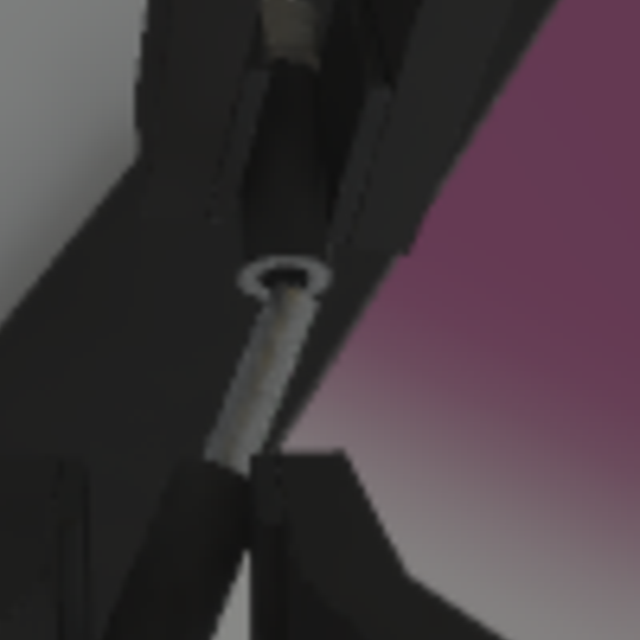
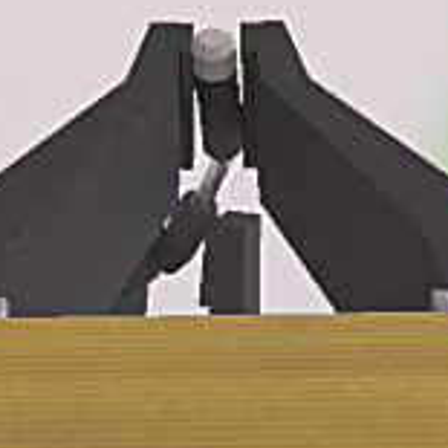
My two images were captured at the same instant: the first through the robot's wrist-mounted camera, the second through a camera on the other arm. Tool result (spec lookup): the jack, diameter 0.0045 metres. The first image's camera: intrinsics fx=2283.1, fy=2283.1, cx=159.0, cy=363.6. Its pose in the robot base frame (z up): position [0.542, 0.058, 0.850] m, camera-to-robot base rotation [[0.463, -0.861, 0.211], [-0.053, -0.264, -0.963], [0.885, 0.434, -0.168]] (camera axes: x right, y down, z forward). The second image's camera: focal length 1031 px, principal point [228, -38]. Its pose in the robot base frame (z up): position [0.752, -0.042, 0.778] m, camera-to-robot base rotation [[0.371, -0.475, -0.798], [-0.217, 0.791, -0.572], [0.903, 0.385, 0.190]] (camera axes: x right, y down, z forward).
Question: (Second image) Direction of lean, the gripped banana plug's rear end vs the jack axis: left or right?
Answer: Left

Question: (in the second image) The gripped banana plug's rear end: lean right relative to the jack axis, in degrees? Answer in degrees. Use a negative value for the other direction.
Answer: -20.3

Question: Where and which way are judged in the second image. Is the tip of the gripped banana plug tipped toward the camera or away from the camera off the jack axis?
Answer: Toward

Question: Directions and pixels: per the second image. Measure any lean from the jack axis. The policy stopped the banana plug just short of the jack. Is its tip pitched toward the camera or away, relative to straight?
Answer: Its tip is pitched toward the camera.
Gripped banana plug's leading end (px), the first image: [295, 293]
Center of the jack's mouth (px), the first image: [284, 278]
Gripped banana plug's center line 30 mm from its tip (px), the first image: [164, 620]
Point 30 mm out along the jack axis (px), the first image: [295, 625]
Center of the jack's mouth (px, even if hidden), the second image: [223, 143]
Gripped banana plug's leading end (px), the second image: [227, 155]
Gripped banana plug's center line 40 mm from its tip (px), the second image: [168, 262]
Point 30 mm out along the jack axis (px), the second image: [232, 238]
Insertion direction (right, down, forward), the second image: [-0.06, -0.74, -0.67]
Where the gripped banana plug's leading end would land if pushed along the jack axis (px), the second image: [226, 148]
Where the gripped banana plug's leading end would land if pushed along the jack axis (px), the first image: [294, 271]
